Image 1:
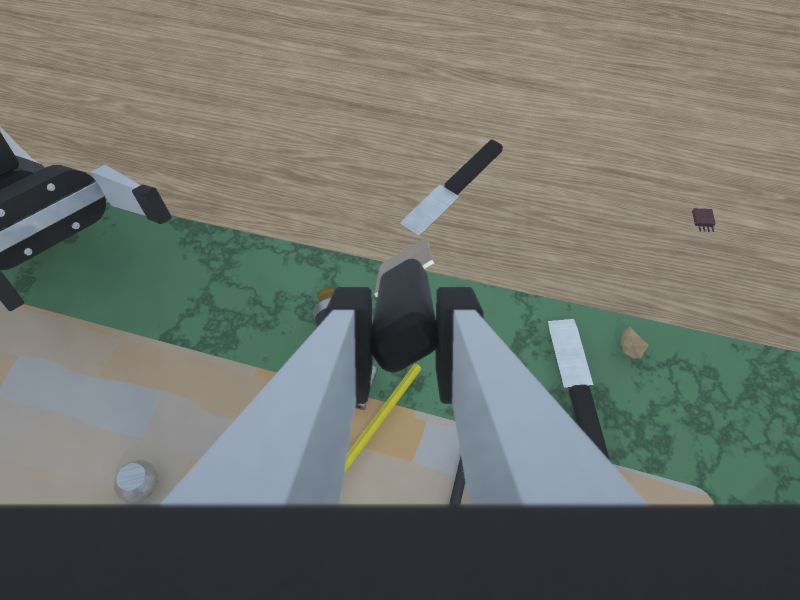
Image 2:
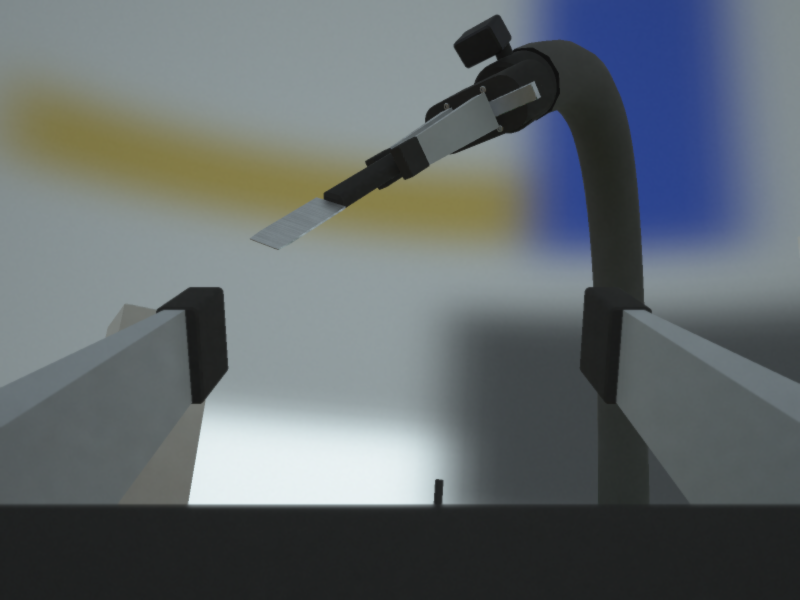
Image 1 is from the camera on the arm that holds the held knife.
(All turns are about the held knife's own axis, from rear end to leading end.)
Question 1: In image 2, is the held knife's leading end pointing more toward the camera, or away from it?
toward
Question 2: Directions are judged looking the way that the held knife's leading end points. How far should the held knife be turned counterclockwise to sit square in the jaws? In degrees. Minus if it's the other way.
-31
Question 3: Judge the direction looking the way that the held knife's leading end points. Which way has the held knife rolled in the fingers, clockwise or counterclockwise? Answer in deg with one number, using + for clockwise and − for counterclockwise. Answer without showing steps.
-31
